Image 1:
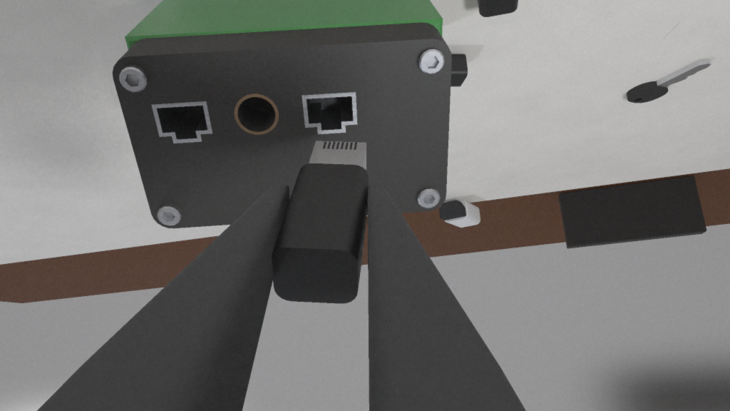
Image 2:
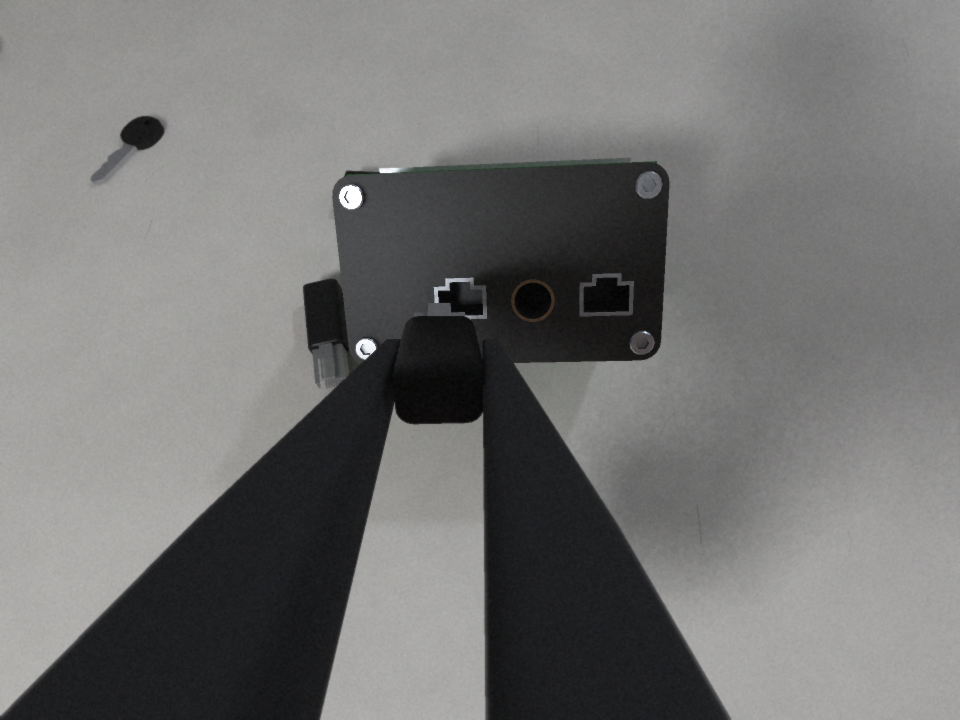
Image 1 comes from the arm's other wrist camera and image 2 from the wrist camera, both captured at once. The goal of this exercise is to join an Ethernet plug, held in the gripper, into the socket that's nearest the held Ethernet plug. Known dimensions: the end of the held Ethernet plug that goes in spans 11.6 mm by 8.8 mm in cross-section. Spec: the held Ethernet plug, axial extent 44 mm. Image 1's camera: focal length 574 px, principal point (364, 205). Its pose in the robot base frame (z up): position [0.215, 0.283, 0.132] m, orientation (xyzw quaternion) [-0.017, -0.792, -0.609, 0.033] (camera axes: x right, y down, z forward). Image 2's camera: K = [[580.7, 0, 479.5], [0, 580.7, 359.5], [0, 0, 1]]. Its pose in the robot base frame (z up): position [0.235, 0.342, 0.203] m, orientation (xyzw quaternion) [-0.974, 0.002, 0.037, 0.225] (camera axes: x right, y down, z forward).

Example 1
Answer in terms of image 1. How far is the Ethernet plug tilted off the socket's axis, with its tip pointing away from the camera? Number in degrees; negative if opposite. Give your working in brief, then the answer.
If it were straight, the Ethernet plug would be seen about 27° from end-on
It's seen about 28° from end-on
Its rear end leans 28 - 27 = 1° farther from the camera, so its tip points closer to the camera
=> -1

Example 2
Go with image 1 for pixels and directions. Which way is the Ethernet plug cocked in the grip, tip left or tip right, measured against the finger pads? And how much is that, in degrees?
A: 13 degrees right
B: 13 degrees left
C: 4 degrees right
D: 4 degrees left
C

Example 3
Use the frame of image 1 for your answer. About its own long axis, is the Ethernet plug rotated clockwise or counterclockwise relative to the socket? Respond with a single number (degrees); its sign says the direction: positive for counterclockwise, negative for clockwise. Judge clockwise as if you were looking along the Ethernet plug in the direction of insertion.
-3

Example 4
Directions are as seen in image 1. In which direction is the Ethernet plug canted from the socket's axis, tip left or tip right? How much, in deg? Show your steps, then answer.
Tip at (341, 154)
30 mm back along its center line: (325, 227)
If it were straight, that would be at (345, 226)
The difference has a component of 20.5 px left
At about 5.35 px/mm, that's 20.5 / 5.35 = 3.8 mm
Its rear end leans asin(3.8 / 30) = 7° that way, so its tip points right
=> 7 degrees right
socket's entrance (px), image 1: (330, 110)
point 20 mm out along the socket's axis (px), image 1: (331, 142)
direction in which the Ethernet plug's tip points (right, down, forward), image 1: [0.07, -0.54, 0.84]
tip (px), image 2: (439, 326)
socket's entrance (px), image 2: (460, 302)
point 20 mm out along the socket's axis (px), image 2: (452, 319)
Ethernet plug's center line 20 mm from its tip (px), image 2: (439, 349)
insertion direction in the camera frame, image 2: [0.06, -0.30, 0.95]
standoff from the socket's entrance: 26.6 mm
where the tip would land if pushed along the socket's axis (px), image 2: (452, 302)
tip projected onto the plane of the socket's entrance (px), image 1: (338, 109)
